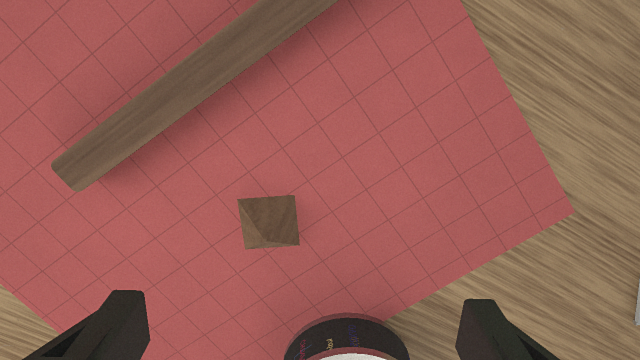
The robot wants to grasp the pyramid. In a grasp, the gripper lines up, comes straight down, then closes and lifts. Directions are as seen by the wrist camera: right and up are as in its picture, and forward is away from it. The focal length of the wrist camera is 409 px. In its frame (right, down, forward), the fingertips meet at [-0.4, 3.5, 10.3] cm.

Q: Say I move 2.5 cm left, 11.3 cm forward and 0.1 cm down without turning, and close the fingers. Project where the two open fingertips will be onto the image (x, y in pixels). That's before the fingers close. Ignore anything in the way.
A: [191, 246] and [339, 250]

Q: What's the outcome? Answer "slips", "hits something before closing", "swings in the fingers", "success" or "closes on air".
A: closes on air

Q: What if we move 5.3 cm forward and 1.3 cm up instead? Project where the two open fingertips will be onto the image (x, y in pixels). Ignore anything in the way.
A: [207, 236] and [413, 242]

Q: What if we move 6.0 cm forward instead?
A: [212, 265] and [407, 270]

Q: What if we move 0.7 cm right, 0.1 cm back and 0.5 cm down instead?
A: [172, 336] and [486, 343]

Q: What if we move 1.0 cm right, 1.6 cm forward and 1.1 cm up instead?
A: [206, 259] and [474, 266]

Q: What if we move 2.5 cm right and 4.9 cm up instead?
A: [250, 119] and [559, 130]

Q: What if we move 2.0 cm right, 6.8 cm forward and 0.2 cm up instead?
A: [264, 255] and [450, 260]
